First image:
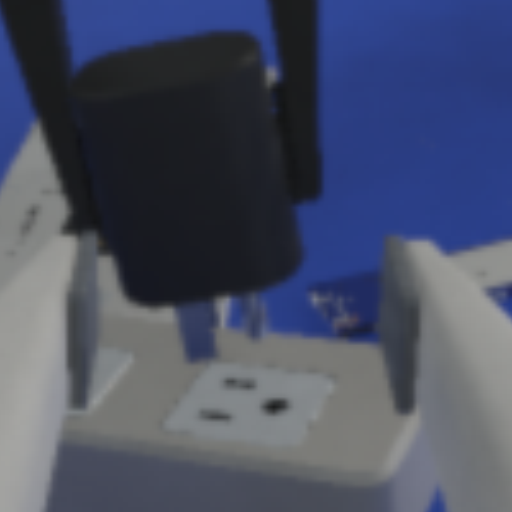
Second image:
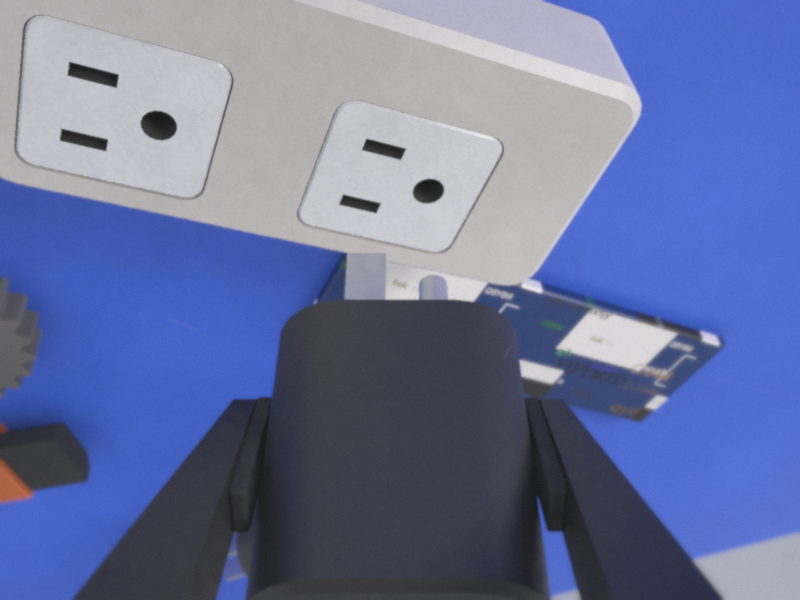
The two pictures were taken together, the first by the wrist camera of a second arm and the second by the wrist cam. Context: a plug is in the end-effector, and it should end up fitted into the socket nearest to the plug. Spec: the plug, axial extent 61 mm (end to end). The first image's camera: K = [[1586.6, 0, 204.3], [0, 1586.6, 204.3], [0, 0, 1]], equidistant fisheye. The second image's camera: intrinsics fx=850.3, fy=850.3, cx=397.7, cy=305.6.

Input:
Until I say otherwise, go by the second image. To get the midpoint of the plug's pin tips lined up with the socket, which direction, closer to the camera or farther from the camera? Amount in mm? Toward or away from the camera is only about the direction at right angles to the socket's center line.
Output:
5.6 mm closer

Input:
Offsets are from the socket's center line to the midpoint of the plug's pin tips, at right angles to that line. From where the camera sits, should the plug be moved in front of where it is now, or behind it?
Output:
in front

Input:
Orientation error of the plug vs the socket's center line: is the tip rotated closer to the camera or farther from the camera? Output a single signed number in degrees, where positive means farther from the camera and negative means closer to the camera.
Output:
2

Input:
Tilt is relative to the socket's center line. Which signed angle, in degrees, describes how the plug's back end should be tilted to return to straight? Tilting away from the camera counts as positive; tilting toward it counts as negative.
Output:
+2°

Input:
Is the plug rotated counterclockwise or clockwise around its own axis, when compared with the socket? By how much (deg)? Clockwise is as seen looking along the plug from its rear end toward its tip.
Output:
21° counterclockwise

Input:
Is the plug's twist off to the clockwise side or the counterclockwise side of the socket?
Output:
counterclockwise

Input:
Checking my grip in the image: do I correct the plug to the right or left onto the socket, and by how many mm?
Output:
Right, 2.5 mm

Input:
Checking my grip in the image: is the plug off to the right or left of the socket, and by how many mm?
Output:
Left, 2.5 mm

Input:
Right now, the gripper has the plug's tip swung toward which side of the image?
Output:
Right

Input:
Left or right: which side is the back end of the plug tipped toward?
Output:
Left

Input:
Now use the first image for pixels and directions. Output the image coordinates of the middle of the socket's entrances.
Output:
[249, 402]

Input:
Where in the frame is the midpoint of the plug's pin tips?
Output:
[230, 340]

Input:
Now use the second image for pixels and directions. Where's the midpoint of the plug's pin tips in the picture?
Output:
[398, 282]

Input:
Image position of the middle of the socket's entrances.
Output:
[398, 183]

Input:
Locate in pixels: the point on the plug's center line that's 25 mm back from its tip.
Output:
[398, 399]

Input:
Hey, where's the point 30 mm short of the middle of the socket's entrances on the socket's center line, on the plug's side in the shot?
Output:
[416, 305]

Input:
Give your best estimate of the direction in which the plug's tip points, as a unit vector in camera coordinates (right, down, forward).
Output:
[0.00, -0.71, 0.70]

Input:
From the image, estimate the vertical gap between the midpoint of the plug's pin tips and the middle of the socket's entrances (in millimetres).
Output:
19.1

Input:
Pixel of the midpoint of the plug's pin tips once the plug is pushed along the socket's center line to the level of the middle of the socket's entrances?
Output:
[388, 209]

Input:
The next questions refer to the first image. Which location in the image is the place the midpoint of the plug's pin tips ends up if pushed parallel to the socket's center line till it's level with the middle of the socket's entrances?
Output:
[240, 418]
